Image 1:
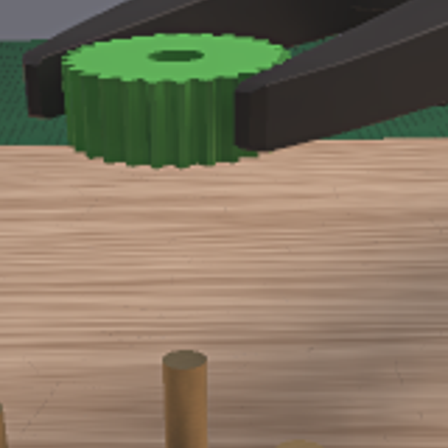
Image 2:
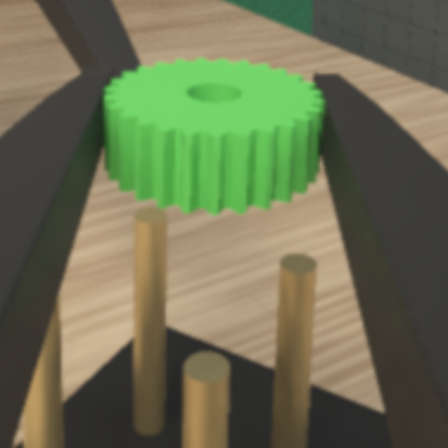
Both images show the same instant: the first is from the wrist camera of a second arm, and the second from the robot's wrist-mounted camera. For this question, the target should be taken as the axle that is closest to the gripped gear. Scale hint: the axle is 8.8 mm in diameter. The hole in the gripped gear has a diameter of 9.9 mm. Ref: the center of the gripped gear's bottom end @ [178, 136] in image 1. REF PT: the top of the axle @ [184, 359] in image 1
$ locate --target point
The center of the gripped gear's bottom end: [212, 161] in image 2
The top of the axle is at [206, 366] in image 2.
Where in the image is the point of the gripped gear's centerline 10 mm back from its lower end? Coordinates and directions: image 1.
[176, 76]
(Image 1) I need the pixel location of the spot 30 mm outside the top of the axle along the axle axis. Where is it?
[180, 209]
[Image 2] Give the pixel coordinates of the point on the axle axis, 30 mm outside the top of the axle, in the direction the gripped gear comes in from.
[210, 226]
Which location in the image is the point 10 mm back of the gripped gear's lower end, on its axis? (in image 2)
[213, 110]
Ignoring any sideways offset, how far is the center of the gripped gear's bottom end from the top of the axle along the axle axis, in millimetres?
43 mm
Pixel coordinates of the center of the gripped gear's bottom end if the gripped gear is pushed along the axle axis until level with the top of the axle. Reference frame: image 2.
[206, 366]
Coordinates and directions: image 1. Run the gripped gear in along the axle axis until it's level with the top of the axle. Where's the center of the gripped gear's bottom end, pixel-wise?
[184, 359]
